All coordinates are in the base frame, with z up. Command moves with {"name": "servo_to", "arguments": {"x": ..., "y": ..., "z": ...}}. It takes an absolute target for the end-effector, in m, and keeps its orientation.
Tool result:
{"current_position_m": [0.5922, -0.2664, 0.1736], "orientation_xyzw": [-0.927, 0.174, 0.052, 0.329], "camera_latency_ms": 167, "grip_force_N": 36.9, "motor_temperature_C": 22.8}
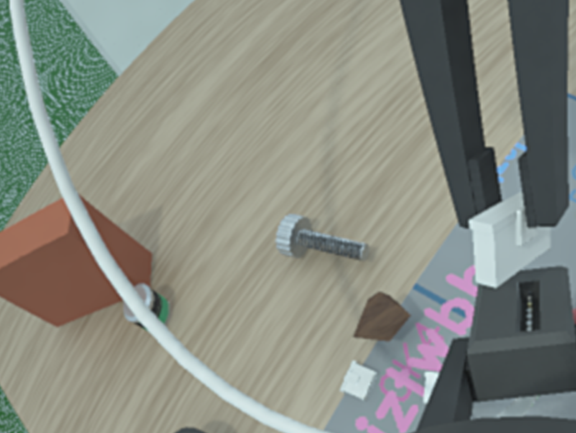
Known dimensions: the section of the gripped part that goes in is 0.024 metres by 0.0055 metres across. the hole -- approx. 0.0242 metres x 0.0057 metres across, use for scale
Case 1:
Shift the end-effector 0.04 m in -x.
{"name": "servo_to", "arguments": {"x": 0.5522, "y": -0.2664, "z": 0.1736}}
